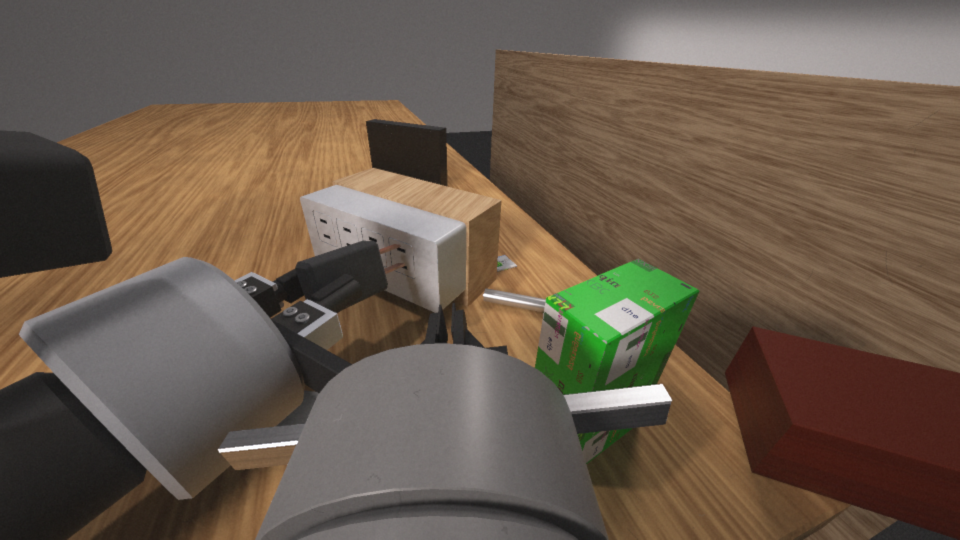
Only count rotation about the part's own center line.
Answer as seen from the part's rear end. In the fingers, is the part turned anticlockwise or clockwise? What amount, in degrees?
anticlockwise, 16°
